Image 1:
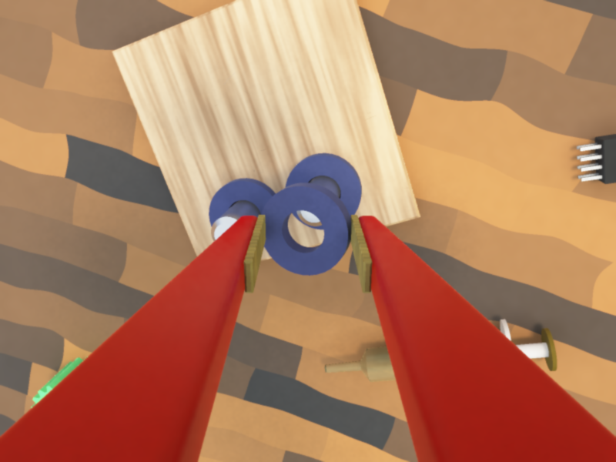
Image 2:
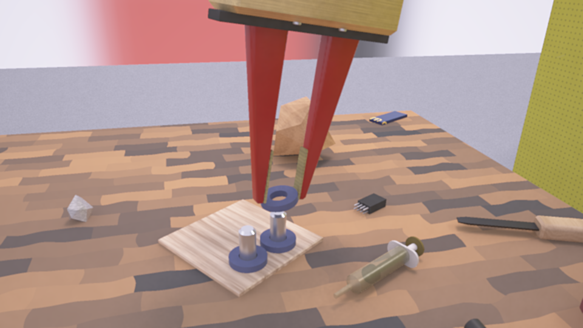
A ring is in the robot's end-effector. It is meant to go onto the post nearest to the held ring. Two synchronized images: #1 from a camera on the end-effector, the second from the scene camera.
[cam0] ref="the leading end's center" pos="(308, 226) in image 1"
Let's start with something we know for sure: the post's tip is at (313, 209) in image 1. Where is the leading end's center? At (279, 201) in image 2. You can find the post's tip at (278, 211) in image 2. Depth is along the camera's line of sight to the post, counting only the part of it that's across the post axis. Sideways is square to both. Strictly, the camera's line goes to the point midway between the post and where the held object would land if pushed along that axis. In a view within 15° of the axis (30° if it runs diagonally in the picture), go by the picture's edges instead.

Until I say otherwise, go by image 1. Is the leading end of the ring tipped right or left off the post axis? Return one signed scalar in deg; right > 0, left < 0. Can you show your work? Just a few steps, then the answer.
Leading end at (308, 226)
10 mm back along its center line: (297, 236)
If it were straight, that would be at (302, 237)
The difference has a component of 4.8 px left
At about 3.42 px/mm, that's 4.8 / 3.42 = 1.4 mm
Its back end leans asin(1.4 / 10) = 8° that way, so its leading end points right
Answer: 8
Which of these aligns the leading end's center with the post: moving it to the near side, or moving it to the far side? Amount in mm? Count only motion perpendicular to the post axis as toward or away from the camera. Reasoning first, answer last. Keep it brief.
Image 1: leading end at (308, 226), post at (313, 209)
Image 2: leading end at (279, 201), post at (278, 211)
Let g be the gap along the axis, d the offset away from image 1's camera, and s the offset to the right in image 1
s ≈ 1.0 mm
In image 1 it looks 5.4 mm out along the axis: 0.31 g + 0.95 d - 0.01 s = 5.4
In image 2 it looks 7.6 mm out along the axis: 0.87 g - 0.5 d + 0.01 s = 7.6
Solving: g = 10.1 mm, d = 2.4 mm
Answer: 2.4 mm to the near side
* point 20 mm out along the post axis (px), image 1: (303, 228)
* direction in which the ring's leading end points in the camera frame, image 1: [0.31, -0.30, 0.90]
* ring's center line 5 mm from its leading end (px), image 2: (278, 195)
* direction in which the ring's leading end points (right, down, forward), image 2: [0.12, 0.87, 0.47]
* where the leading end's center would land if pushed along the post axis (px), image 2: (279, 213)
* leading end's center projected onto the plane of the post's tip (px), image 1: (313, 217)
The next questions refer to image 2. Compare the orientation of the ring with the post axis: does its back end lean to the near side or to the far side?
near side
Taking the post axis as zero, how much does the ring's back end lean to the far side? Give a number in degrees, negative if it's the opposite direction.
-4
